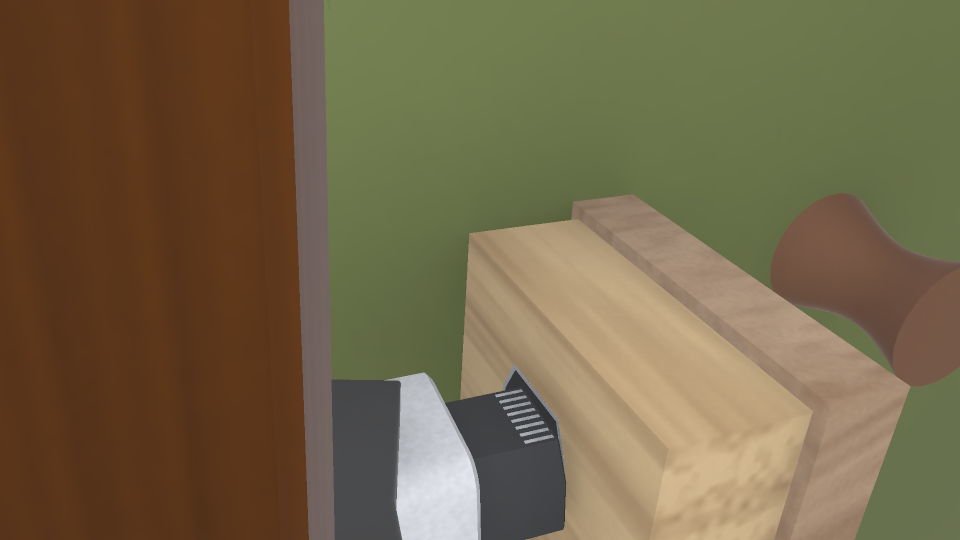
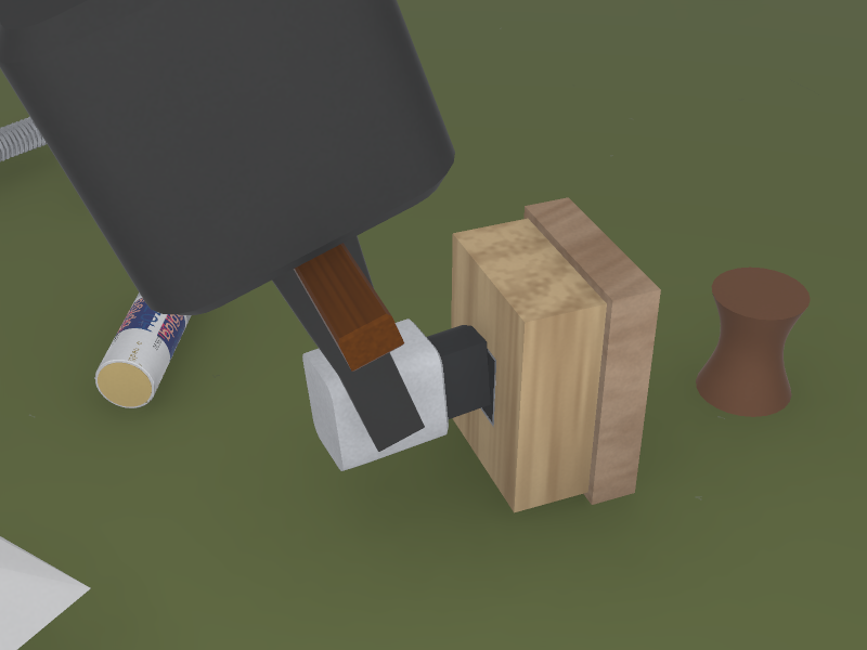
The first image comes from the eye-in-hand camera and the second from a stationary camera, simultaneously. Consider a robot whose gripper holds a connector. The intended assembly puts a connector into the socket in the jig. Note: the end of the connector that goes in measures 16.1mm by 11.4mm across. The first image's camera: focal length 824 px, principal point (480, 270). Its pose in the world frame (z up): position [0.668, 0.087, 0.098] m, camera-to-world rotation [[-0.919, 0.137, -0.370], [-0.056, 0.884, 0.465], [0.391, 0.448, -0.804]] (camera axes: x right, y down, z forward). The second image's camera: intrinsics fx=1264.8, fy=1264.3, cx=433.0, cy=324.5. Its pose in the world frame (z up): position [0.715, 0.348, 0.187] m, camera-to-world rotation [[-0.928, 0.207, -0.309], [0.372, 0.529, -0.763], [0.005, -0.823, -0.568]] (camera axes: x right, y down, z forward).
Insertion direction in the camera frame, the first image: [0.92, -0.14, 0.37]
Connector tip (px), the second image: (477, 359)
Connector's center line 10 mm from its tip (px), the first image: (462, 467)

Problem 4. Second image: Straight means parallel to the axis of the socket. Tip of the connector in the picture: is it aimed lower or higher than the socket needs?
higher

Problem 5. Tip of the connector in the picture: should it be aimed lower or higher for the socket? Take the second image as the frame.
lower
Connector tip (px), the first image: (539, 449)
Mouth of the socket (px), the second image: (482, 377)
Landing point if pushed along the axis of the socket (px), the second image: (481, 358)
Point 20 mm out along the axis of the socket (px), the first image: (381, 466)
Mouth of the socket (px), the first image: (531, 431)

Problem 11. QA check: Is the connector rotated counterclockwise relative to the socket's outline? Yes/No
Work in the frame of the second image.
Yes
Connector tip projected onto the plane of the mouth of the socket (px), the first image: (547, 447)
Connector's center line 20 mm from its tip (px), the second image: (390, 389)

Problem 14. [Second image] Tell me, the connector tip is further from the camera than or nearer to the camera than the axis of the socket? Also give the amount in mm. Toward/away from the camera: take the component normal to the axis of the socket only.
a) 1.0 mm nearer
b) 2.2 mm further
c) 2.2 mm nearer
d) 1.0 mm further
c

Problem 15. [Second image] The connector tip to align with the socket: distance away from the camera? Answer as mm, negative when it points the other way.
2.2
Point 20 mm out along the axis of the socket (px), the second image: (394, 398)
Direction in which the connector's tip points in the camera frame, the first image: [0.95, -0.16, 0.28]
